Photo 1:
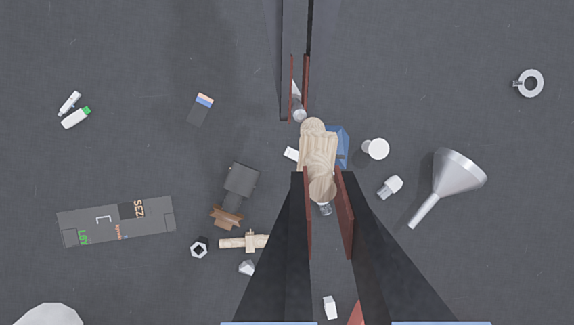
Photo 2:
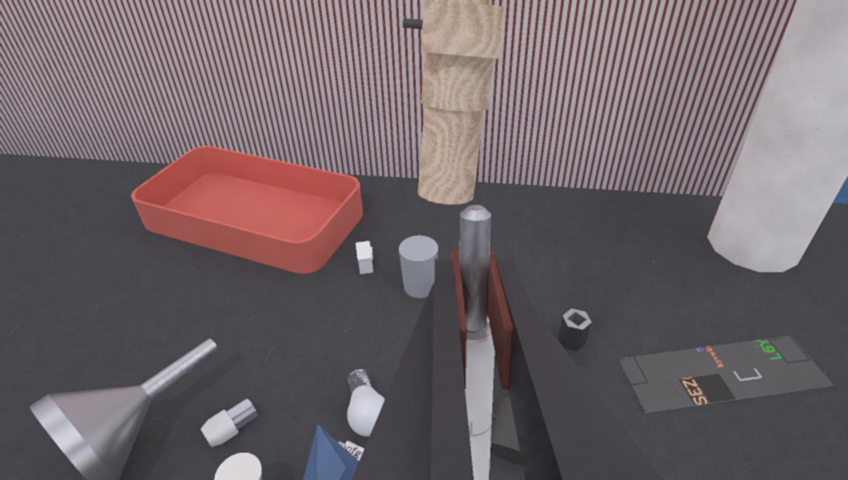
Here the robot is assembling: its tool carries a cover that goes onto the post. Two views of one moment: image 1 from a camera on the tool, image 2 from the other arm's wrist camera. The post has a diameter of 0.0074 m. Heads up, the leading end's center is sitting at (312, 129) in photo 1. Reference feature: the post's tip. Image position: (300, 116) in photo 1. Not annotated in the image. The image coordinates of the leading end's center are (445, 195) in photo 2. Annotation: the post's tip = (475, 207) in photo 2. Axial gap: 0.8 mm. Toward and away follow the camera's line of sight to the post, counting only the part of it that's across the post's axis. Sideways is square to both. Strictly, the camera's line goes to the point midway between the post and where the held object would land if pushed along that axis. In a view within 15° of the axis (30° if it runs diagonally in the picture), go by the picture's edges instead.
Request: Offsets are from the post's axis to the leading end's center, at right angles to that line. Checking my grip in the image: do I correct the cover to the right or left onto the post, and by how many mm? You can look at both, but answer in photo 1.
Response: Left, 3.2 mm
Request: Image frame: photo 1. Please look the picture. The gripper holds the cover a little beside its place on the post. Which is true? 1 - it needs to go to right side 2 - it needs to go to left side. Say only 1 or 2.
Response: 2
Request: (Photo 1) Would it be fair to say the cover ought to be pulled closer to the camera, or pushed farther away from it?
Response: pulled
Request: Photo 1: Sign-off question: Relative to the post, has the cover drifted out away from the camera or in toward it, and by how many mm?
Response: Out away from the camera, 9.4 mm
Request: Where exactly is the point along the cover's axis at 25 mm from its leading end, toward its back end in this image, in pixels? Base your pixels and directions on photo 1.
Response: (314, 144)
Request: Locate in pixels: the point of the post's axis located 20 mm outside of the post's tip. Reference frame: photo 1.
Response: (304, 127)
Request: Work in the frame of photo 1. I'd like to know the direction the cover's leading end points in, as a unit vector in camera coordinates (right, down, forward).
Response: [0.02, -0.39, 0.92]
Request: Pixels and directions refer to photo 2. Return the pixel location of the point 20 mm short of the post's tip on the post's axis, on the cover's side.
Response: (477, 123)
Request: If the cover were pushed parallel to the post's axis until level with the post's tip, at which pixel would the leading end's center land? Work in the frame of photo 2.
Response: (445, 198)
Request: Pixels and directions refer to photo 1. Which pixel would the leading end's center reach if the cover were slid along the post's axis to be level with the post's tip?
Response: (312, 128)
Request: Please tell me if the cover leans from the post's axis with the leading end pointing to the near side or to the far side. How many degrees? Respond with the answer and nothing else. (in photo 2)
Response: near side, 1°
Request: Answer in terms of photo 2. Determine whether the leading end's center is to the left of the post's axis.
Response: yes
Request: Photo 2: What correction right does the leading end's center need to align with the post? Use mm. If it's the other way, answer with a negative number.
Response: +7.4
